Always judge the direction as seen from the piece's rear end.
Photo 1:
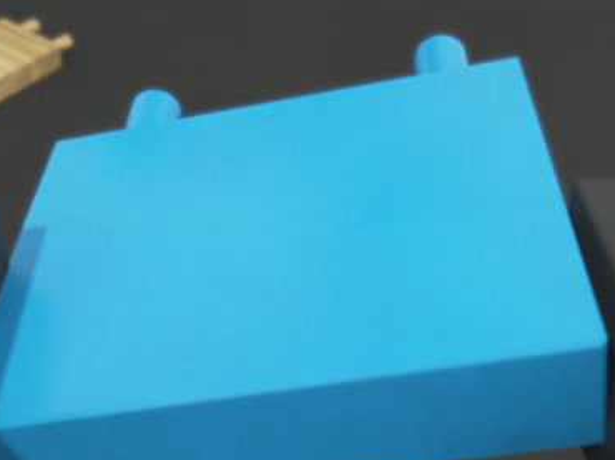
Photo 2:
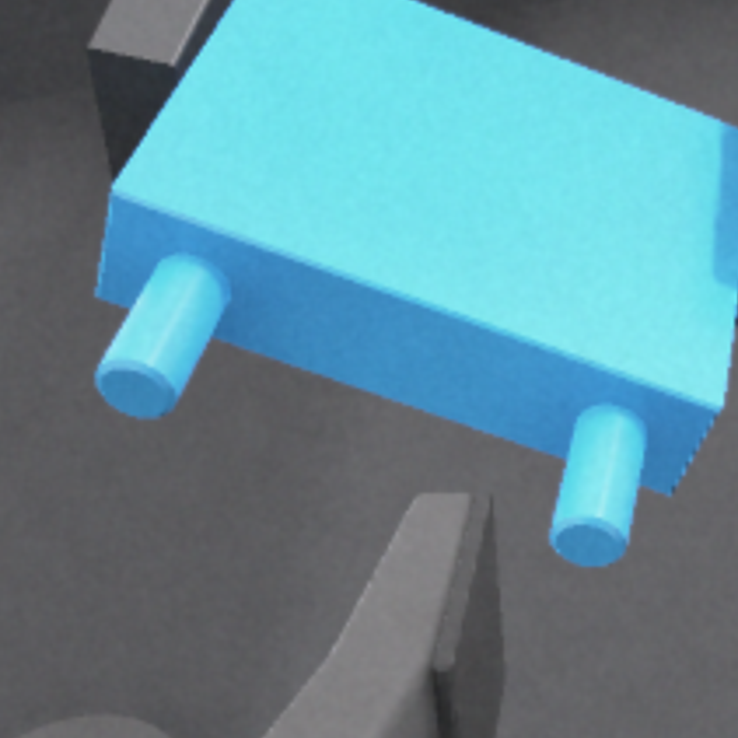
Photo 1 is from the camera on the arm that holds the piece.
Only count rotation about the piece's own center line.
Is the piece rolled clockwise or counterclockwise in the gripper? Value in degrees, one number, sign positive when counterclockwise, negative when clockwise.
11
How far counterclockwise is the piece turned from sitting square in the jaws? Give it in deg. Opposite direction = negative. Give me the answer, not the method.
11
